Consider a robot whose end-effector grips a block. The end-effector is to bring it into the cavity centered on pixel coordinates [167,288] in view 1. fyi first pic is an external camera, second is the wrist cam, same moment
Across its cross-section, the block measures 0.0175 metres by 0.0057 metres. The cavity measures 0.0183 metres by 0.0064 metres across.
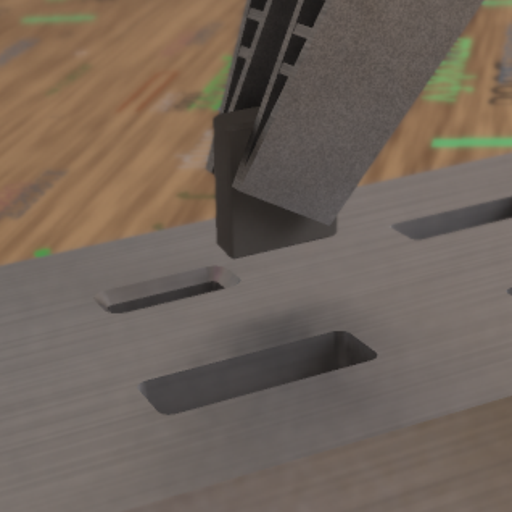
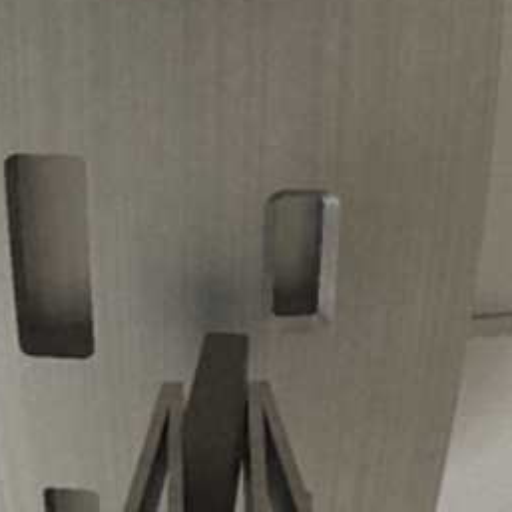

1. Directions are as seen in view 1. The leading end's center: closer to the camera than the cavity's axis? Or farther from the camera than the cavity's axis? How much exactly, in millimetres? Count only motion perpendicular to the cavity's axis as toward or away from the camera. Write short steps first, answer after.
View 1: leading end at (277, 241), cavity at (167, 288)
View 2: leading end at (226, 385), cavity at (299, 264)
Let g be the gap along the axis, d the offset away from view 1's camera, and s the offset to the right in view 1
s ≈ 17.1 mm
In view 1 it looks 5.2 mm out along the axis: 0.93 g + 0.37 d - 0.02 s = 5.2
In view 2 it looks -13.5 mm across the axis (right is positive): 0.8 d - 0.6 s = -13.5
Solving: g = 7.6 mm, d = -4.0 mm
Answer: Closer, 4.0 mm
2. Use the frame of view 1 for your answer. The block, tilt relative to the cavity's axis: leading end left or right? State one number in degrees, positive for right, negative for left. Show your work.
Leading end at (277, 241)
10 mm back along its center line: (276, 179)
If it were straight, that would be at (272, 176)
The difference has a component of 3.7 px right
At about 6.9 px/mm, that's 3.7 / 6.9 = 0.5 mm
Its rear end leans asin(0.5 / 10) = 3° that way, so its leading end points left
Answer: -3
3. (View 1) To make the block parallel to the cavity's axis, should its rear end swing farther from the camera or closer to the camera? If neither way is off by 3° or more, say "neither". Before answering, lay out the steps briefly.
If it were straight, the block would be seen about 70° from end-on
It's seen about 62° from end-on
Its rear end leans 70 - 62 = 8° closer to the camera, so its leading end points farther from the camera
Answer: Farther
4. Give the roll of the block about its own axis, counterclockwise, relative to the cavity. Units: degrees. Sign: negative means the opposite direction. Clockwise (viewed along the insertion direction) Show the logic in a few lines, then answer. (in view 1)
Across its leading end, its midline runs from (226, 252) to (326, 229)
Matched to the cavity, that would run from (226, 252) to (326, 230)
So it's rolled about 0°
Answer: 0
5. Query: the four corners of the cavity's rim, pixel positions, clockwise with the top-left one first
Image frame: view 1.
(103, 295), (214, 269), (230, 282), (117, 309)
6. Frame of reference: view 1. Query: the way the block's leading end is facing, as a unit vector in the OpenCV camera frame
[0.02, 0.88, 0.48]
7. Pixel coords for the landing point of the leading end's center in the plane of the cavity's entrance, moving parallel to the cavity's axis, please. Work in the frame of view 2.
(224, 355)
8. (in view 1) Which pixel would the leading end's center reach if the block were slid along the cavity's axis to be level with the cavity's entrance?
(280, 288)
